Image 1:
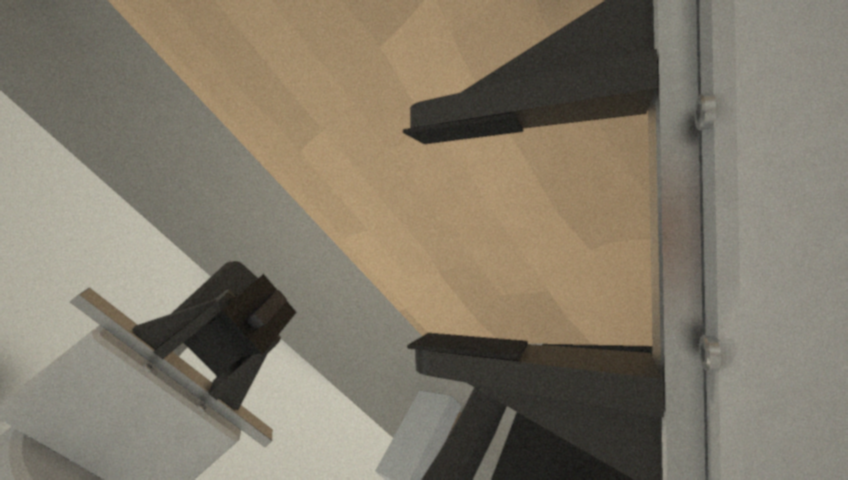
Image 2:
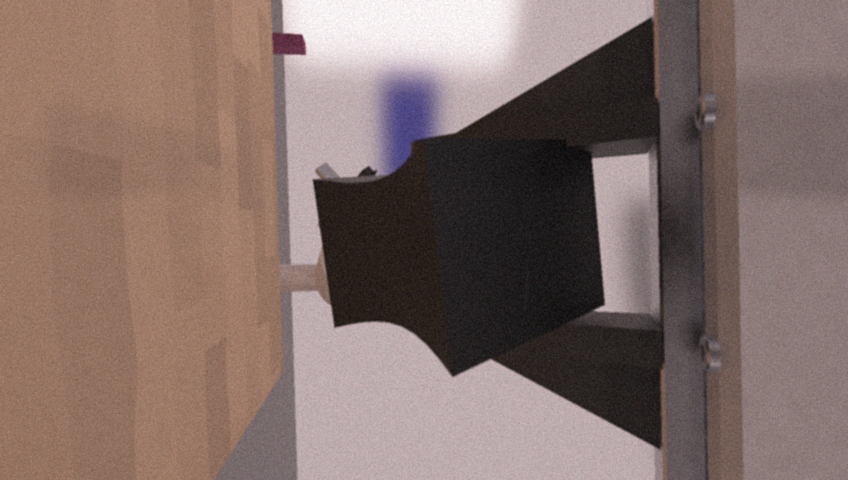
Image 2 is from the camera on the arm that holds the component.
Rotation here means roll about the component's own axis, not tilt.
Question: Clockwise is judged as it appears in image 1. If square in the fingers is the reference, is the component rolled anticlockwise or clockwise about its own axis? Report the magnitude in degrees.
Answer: 7° clockwise
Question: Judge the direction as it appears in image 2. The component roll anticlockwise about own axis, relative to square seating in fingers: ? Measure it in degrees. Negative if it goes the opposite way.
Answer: +7
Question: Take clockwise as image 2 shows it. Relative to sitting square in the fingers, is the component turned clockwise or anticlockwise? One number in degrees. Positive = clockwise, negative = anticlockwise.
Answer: -7
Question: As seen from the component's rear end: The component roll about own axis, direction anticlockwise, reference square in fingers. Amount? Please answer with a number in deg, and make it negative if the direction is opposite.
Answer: +7
